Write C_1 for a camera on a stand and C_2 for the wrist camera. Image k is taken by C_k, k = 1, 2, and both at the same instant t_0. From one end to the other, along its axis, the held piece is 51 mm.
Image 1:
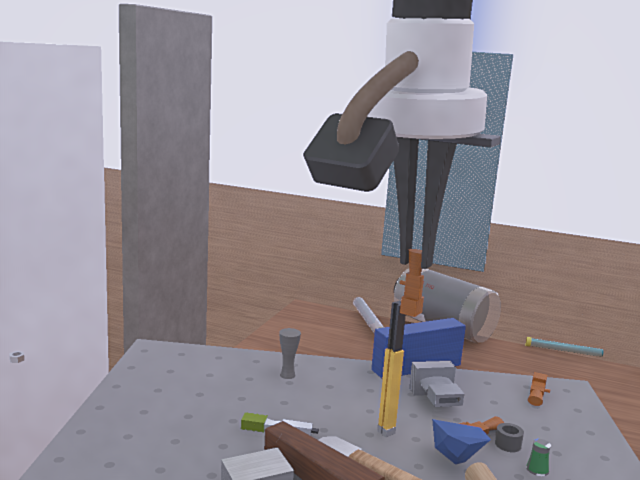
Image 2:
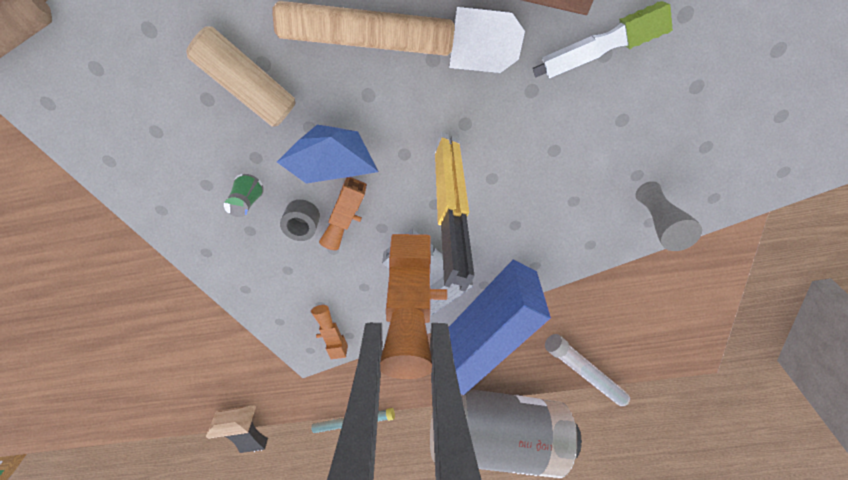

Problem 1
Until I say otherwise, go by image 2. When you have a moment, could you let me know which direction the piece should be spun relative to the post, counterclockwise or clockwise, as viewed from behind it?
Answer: Clockwise
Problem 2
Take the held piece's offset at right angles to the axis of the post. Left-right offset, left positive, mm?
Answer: 17.2 mm
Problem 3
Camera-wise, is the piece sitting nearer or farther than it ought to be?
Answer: nearer
